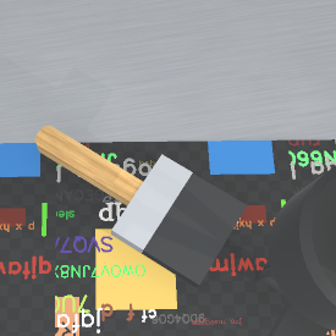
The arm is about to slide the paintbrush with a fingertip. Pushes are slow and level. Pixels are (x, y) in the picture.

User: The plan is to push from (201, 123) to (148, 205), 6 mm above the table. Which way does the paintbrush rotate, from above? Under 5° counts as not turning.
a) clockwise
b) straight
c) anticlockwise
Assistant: b
